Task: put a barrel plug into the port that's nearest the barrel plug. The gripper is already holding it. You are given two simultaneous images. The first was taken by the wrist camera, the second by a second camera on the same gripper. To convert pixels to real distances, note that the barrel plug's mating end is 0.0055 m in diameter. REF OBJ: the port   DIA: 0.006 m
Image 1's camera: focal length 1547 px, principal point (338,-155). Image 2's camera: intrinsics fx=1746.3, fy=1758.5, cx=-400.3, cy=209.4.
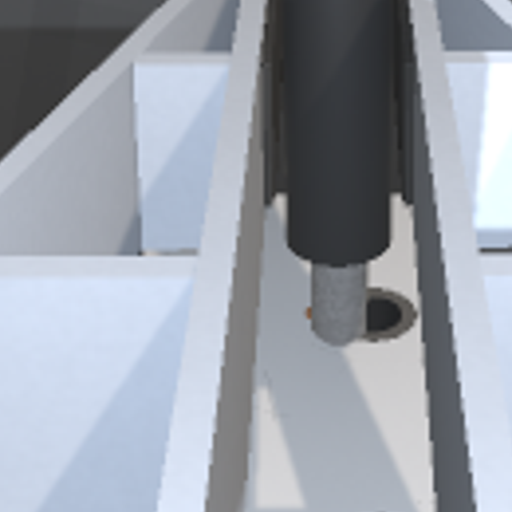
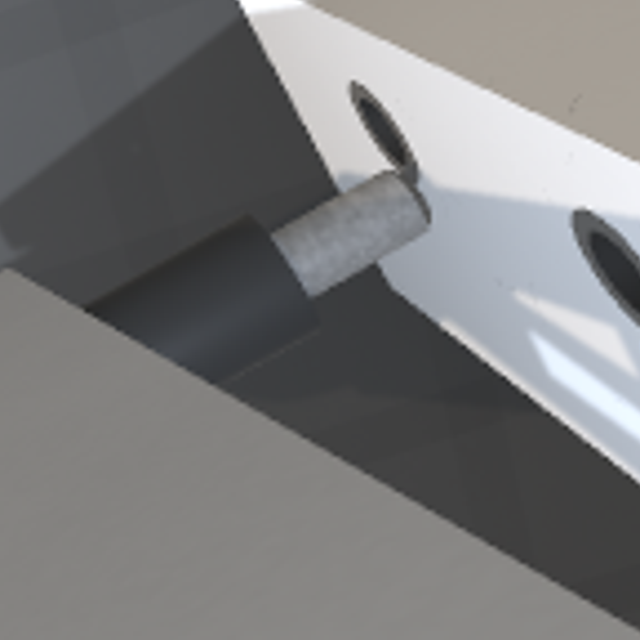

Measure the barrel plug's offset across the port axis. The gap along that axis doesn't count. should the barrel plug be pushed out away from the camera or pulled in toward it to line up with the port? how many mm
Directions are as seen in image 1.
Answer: pushed out away from the camera, 5 mm

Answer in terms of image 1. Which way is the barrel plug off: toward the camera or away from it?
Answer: Toward the camera, 5 mm.

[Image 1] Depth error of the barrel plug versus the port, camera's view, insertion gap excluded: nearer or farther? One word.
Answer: nearer

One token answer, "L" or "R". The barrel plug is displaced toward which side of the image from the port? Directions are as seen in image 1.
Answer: L

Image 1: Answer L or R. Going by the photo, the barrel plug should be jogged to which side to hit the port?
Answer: R
